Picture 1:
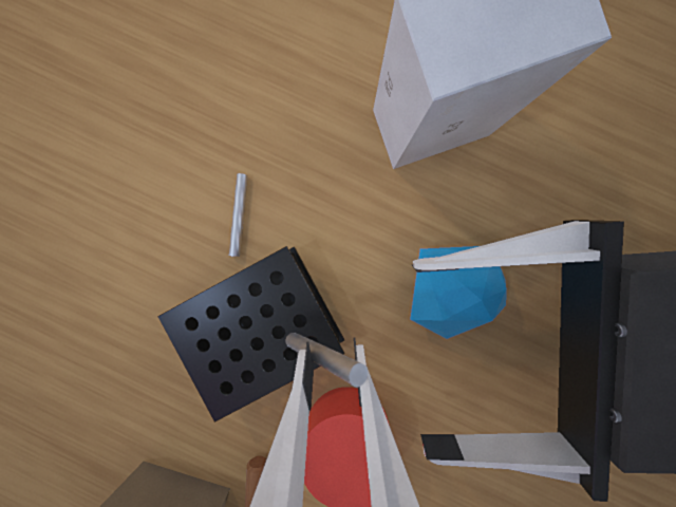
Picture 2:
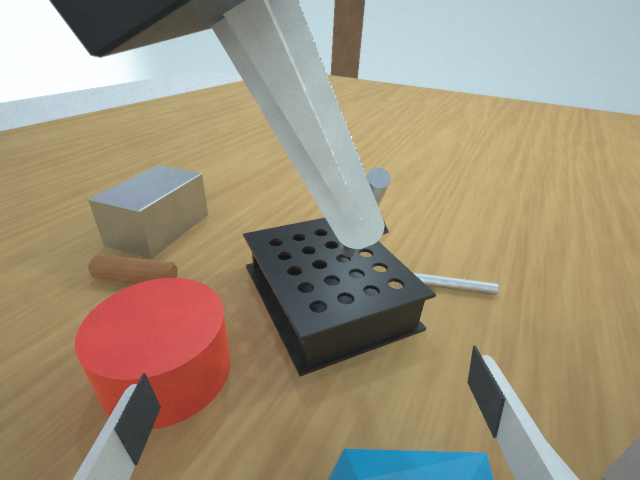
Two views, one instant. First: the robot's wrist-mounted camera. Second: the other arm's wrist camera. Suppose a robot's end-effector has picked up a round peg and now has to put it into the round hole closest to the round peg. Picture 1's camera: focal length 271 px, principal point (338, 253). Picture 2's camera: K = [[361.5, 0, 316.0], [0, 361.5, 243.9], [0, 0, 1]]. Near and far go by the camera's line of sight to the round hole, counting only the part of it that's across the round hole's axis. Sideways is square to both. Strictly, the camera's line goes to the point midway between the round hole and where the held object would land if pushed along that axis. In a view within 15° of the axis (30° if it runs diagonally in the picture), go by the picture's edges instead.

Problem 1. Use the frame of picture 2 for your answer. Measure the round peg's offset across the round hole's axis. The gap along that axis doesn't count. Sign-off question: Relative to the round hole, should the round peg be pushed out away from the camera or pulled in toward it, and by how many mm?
Out away from the camera, 1.4 mm
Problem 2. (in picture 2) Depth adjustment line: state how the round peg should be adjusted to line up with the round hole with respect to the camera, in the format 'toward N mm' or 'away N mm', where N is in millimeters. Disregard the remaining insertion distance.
away 1.4 mm
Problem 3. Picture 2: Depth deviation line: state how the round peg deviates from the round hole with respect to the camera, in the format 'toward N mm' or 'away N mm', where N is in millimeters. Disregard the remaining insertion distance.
toward 1.4 mm
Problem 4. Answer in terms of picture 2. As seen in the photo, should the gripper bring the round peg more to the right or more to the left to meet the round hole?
It should bring it more to the right.
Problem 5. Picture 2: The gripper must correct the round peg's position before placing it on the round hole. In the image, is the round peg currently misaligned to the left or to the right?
To the left
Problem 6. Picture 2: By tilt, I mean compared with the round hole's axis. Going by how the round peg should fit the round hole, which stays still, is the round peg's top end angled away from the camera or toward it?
The top end is angled 32.5 degrees toward the camera.
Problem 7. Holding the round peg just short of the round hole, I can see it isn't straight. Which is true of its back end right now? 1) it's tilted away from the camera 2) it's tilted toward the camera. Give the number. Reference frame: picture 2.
2
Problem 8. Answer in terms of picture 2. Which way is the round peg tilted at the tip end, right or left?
Left
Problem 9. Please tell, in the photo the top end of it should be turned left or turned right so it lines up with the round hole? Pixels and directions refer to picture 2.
left
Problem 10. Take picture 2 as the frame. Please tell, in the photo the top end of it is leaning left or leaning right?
right
